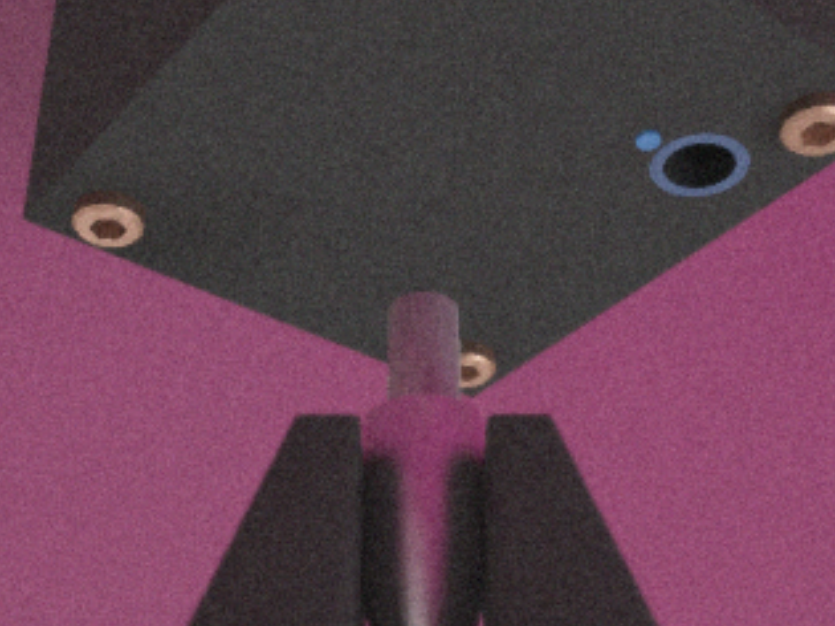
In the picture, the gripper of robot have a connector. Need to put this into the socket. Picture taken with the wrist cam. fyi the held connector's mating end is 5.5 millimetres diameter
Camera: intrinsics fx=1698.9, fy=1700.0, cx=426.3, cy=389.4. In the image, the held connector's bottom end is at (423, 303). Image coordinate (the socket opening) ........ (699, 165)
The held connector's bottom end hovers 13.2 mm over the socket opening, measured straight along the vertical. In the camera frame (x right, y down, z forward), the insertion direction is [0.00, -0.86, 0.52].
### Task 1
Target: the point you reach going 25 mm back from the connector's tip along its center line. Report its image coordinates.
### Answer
(423, 596)

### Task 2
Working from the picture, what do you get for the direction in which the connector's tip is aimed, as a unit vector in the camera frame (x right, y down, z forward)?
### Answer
[0.00, -0.86, 0.52]

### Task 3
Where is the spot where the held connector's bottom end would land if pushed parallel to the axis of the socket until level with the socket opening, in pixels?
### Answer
(423, 170)

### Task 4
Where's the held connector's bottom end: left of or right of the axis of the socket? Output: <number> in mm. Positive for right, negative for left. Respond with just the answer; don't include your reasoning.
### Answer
-22.6

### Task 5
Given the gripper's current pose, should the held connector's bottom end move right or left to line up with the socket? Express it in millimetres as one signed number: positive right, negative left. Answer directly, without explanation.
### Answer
22.6
